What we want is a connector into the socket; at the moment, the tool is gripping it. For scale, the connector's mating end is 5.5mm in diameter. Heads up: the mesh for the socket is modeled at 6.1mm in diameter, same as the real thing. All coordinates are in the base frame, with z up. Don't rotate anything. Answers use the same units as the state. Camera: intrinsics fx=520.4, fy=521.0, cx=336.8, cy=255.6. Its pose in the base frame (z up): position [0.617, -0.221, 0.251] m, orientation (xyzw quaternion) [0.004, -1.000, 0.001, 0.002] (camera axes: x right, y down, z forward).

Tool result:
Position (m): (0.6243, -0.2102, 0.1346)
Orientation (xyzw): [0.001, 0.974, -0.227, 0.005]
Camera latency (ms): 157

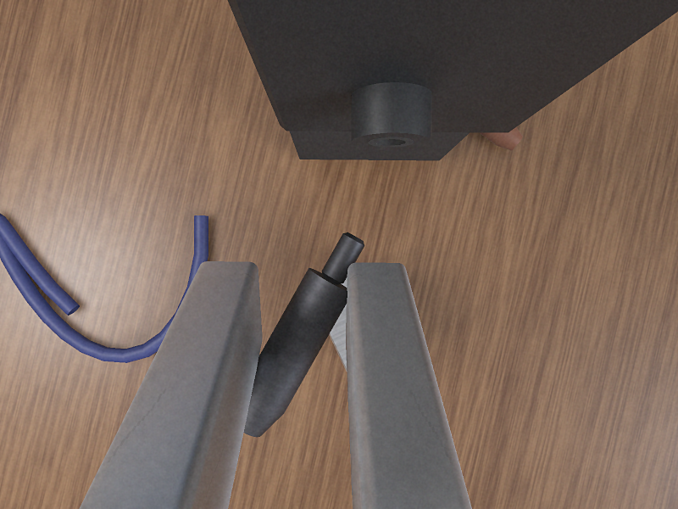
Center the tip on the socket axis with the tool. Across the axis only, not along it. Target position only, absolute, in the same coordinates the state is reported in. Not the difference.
(0.6174, -0.2102, 0.1404)
